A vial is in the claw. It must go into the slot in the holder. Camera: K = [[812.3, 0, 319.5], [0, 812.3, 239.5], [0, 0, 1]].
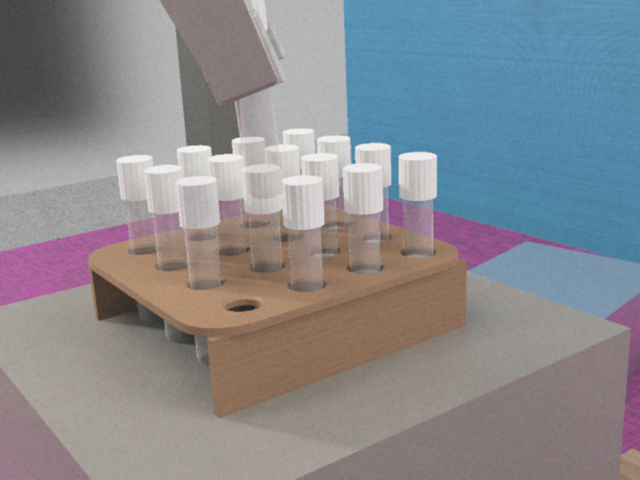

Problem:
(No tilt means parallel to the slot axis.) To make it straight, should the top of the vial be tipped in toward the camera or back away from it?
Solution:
It should be tipped 14 degrees back away from the camera.

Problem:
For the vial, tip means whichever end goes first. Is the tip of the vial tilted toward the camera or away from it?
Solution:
away

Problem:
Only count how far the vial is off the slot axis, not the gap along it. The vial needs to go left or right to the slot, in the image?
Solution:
Left

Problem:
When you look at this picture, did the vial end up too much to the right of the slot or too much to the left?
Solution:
right

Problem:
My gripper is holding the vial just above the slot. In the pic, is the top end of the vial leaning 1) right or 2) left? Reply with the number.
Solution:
2

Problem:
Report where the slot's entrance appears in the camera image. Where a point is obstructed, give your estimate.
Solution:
[242, 303]

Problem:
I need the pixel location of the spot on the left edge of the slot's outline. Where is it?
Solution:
[224, 305]

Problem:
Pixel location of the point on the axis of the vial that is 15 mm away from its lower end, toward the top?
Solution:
[260, 146]

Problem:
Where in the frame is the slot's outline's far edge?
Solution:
[242, 297]

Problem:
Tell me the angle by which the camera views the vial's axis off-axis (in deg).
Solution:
62

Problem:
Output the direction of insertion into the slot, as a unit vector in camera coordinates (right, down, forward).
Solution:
[0.04, 0.95, 0.30]

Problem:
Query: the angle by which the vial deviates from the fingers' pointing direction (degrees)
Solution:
16

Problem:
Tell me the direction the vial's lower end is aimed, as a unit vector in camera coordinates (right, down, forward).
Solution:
[0.09, 0.85, 0.53]

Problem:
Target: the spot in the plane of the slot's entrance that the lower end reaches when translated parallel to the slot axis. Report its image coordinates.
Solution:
[273, 301]

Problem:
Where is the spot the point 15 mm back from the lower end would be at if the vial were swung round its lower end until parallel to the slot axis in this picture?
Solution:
[263, 141]
